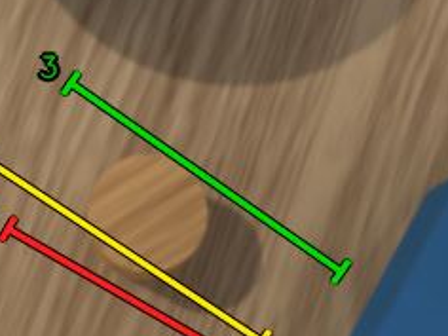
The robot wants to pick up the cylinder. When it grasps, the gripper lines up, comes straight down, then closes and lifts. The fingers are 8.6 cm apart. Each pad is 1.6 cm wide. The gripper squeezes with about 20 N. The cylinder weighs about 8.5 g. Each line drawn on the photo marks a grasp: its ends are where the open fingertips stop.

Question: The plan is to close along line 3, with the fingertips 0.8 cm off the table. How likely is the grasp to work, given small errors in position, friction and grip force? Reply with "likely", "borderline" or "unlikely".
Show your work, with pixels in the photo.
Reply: Open fingertips: (70, 83) and (340, 271)
Way in: clear.
The fingers overlap it by 1.3 cm from their tips.
They only catch its edge, so the first finger pushes it aside.
Answer: unlikely
